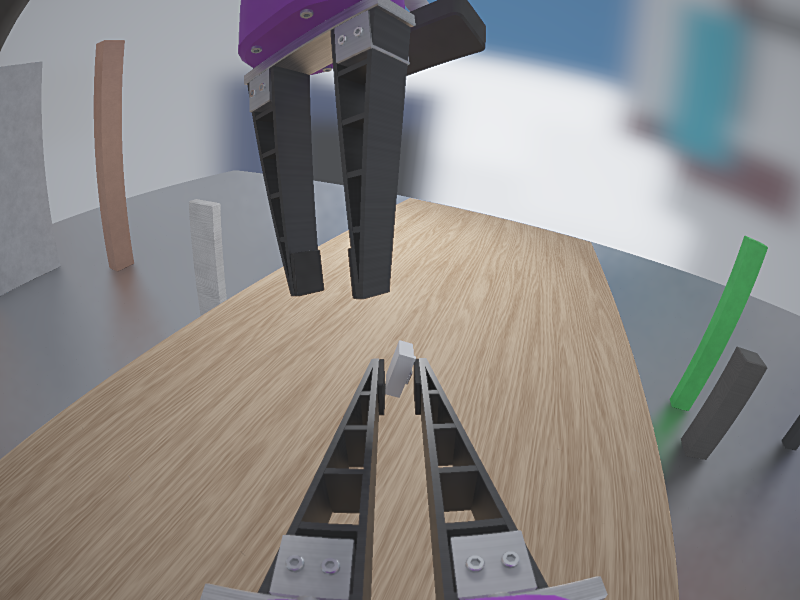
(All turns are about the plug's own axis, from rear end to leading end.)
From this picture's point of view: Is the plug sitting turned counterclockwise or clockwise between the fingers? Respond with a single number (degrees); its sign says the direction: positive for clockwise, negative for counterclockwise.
19

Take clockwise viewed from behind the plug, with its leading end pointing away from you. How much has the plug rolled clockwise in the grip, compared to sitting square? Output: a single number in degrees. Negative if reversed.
19
